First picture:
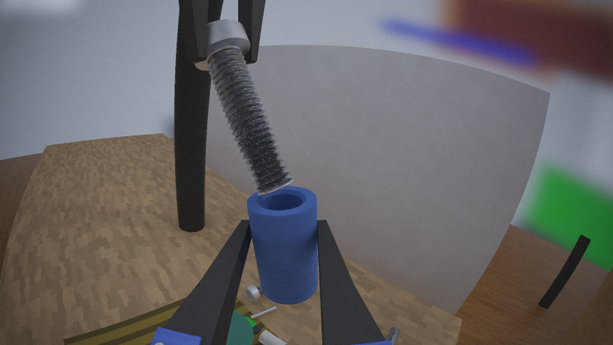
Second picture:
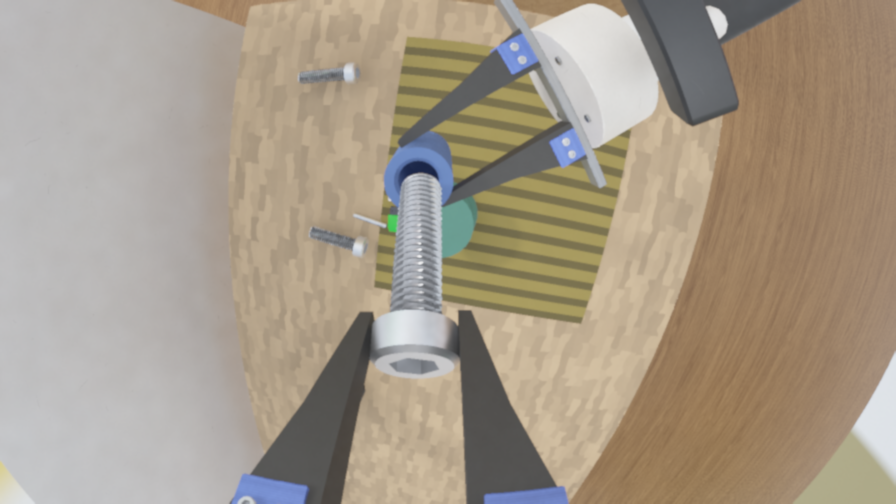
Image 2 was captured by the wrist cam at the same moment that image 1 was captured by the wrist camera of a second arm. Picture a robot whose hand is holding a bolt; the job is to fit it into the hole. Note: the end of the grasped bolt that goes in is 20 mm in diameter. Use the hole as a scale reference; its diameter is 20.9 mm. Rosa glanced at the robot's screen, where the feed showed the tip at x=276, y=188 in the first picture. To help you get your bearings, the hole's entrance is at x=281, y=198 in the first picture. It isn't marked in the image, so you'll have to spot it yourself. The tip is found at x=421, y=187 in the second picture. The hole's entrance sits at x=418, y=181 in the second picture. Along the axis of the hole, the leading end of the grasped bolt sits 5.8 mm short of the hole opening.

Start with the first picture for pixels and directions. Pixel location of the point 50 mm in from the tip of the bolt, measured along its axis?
x=238, y=96

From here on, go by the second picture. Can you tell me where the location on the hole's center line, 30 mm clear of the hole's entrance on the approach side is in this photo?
x=413, y=201

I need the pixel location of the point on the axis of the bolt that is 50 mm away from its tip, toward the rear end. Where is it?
x=417, y=272

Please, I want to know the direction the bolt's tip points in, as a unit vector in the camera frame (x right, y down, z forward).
[-0.02, -0.79, 0.62]

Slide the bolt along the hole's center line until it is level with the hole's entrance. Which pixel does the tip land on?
x=421, y=184

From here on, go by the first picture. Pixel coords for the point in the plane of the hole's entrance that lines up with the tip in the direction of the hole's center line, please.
x=276, y=199

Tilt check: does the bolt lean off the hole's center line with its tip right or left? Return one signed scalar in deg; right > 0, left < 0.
19

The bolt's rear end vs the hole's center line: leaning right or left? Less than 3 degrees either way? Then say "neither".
left

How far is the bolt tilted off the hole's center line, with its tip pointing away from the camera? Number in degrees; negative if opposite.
-15
